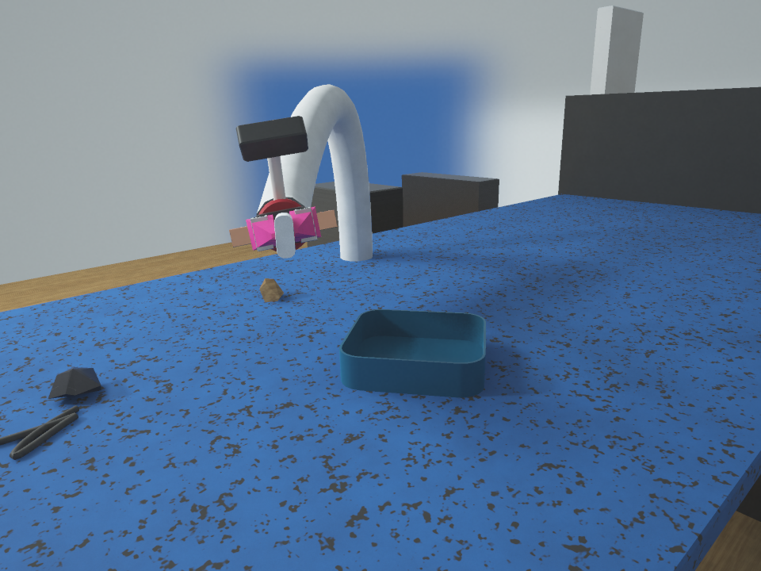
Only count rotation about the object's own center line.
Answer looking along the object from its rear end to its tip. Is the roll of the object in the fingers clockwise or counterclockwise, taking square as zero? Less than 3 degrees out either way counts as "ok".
Counterclockwise
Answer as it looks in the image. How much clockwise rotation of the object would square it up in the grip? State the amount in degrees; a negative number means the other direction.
-7
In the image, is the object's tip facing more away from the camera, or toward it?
Toward
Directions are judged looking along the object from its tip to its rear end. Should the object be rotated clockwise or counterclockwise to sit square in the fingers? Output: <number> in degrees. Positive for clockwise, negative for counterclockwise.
-7
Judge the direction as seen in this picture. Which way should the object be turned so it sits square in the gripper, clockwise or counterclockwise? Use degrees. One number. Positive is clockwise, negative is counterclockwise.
-7
